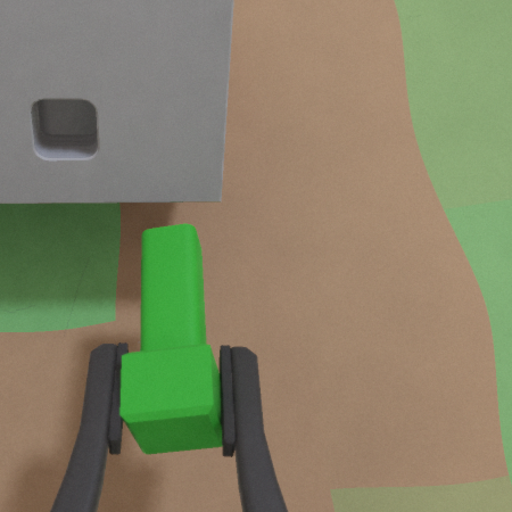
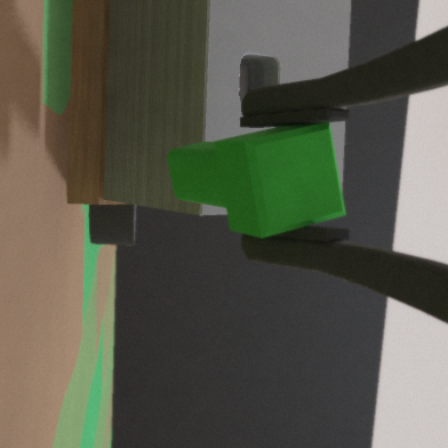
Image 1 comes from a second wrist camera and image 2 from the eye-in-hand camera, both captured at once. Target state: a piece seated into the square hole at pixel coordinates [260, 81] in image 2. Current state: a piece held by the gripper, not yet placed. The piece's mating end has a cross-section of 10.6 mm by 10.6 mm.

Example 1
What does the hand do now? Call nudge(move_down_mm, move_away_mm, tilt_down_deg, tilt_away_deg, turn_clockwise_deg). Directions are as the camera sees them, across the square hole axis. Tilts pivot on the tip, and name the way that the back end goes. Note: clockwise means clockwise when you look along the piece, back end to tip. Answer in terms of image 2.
nudge(-18.8, 22.3, 2, 16, 13)

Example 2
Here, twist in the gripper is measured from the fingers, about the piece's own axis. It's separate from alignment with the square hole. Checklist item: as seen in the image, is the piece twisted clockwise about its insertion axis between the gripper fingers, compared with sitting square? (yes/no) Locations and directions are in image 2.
No

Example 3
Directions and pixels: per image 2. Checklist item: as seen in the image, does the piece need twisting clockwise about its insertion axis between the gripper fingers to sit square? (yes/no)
Yes
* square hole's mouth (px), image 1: [64, 130]
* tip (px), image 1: [172, 243]
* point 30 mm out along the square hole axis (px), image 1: [49, 221]
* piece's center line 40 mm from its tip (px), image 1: [176, 435]
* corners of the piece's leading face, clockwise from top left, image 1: [139, 230], [194, 222], [203, 256], [151, 263]
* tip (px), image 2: [194, 170]
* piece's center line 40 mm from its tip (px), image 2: [299, 179]
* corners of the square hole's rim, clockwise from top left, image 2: [241, 52], [279, 57], [277, 108], [239, 106]
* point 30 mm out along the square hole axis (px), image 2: [373, 74]
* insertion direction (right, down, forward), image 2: [-0.56, -0.06, 0.82]
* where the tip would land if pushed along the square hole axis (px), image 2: [179, 169]
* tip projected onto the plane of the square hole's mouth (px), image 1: [171, 229]
